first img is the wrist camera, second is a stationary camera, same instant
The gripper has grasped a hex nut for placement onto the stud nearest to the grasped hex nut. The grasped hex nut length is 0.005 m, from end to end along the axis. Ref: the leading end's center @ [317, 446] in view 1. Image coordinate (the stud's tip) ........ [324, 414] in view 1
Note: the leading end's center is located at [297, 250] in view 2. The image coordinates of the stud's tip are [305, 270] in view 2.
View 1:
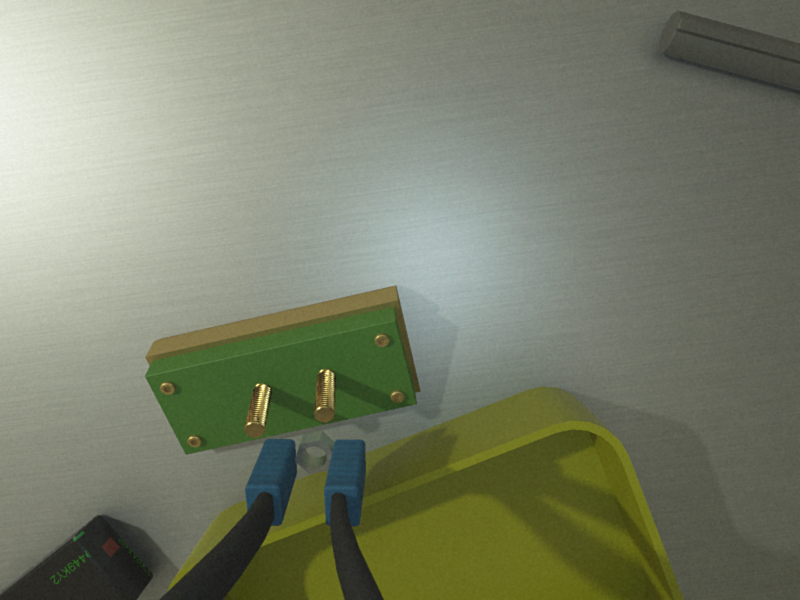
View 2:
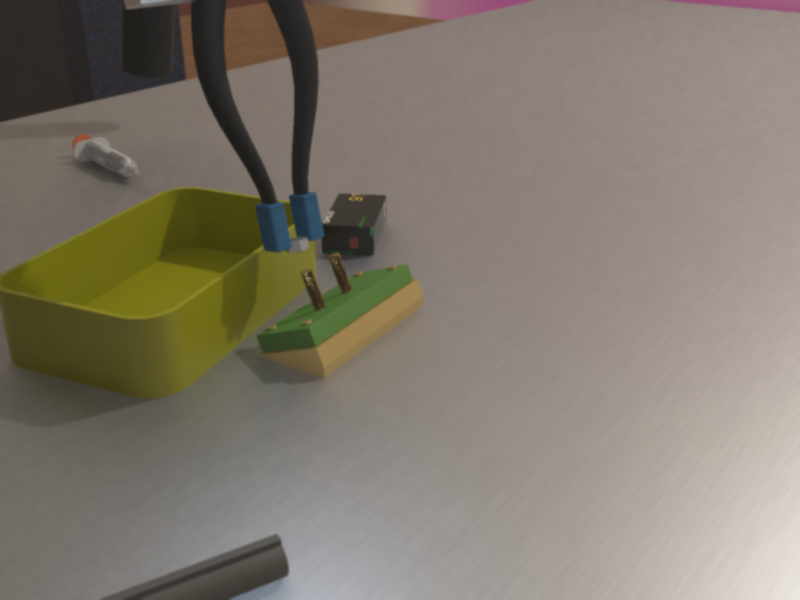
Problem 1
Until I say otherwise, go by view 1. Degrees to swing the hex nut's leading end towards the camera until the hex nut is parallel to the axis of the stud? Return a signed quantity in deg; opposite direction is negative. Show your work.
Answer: Leading end at [317, 446]
10 mm back along its center line: [311, 468]
If it were straight, that would be at [315, 473]
The difference has a component of 4.2 px nearer to the camera
At about 2.87 px/mm, that's 4.2 / 2.87 = 1.5 mm
Its back end leans asin(1.5 / 10) = 9° that way, so its leading end points further from the camera
Answer: 9
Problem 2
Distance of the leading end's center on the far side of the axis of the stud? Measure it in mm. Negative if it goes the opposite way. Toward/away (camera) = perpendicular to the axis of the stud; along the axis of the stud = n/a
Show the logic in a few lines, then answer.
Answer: View 1: leading end at [317, 446], stud at [324, 414]
View 2: leading end at [297, 250], stud at [305, 270]
Let g be the gap along the axis, d the offset away from view 1's camera, and s the offset to the right in view 1
s ≈ -1.4 mm
In view 1 it looks 8.7 mm out along the axis: 0.63 g + 0.78 d = 8.7
In view 2 it looks 9.8 mm out along the axis: 0.99 g + 0.15 d - 0.07 s = 9.8
Solving: g = 9.2 mm, d = 3.7 mm
Answer: 3.7
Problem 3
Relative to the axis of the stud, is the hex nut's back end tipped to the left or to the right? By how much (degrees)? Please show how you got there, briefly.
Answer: Leading end at [317, 446]
10 mm back along its center line: [311, 468]
If it were straight, that would be at [315, 473]
The difference has a component of 4.1 px to the left
At about 3.87 px/mm, that's 4.1 / 3.87 = 1.1 mm
Its back end leans asin(1.1 / 10) = 6° that way, so its leading end points to the right
Answer: left, 6°
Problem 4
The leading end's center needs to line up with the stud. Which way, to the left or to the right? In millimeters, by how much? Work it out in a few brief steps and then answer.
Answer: Leading end at [317, 446], stud at [324, 414]
Gap along the axis ≈ 9.3 mm
Pushed straight on, it lands at [318, 424]
Its miss has a component of 5.0 px to the left
Scale that way ≈ 3.5 px/mm
Offset = 5.0 / 3.5 = 1.4 mm
Answer: right, 1.4 mm
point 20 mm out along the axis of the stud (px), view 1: [321, 464]
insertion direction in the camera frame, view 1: [-0.07, -0.47, 0.88]
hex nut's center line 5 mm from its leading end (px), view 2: [295, 239]
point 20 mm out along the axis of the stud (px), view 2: [290, 228]
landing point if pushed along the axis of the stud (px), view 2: [304, 269]
